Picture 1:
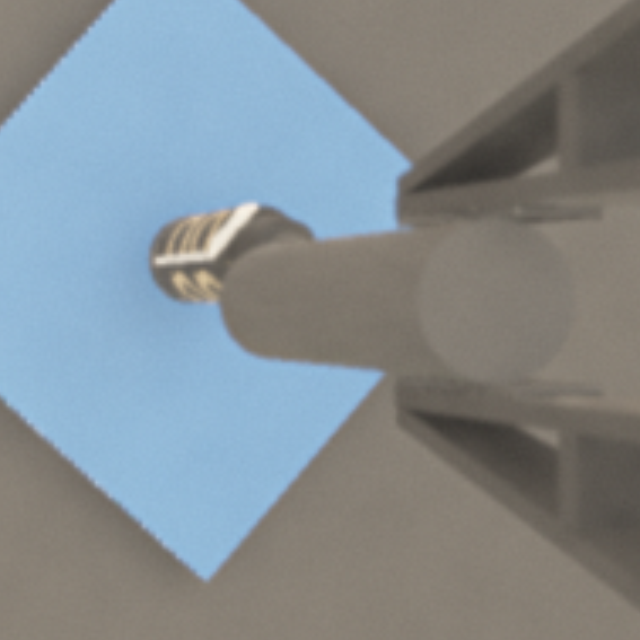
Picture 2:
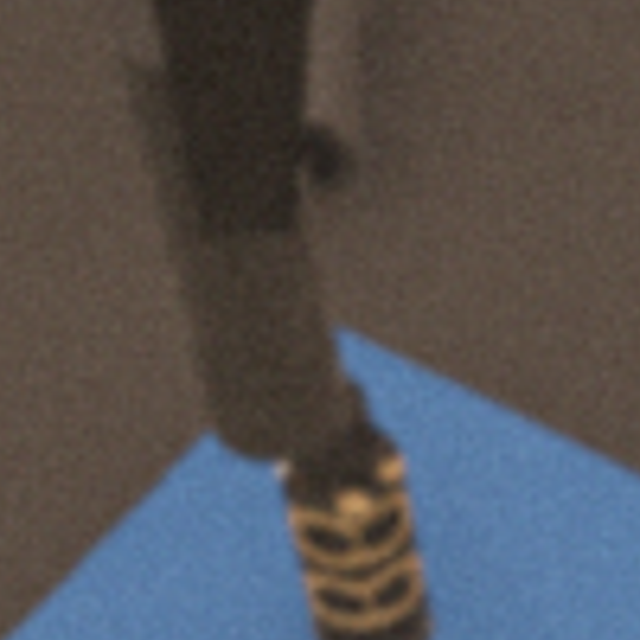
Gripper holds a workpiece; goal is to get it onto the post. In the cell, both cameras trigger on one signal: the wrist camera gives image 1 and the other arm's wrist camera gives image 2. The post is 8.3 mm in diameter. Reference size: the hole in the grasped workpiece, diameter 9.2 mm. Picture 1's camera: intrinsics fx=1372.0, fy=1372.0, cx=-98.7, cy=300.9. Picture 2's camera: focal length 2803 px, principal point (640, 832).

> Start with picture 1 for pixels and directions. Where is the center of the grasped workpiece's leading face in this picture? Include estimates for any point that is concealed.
(274, 302)

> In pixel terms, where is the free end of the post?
(307, 248)

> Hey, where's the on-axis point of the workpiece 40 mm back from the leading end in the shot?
(457, 301)

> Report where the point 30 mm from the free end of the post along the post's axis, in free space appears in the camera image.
(441, 235)

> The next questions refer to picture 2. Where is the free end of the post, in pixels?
(318, 359)

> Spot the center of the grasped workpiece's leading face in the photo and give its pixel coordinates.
(280, 412)

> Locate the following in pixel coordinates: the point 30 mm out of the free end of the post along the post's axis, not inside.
(267, 111)

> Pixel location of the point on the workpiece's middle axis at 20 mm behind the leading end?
(244, 254)

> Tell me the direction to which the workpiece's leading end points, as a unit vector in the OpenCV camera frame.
[0.05, 0.54, 0.84]

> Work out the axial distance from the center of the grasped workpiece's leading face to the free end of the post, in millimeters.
0.2 mm

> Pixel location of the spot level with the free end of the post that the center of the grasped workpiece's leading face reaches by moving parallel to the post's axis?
(280, 413)

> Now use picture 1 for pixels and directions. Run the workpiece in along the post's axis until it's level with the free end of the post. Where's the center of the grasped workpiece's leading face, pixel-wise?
(273, 302)

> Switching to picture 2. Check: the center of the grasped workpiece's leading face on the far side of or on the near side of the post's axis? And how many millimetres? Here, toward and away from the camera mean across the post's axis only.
near side, 5.6 mm

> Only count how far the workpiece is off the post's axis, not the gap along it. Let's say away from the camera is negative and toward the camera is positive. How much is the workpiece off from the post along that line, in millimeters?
+5.6 mm

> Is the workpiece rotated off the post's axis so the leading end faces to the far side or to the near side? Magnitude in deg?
0 deg

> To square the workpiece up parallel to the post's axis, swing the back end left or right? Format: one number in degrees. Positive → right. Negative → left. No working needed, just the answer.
0
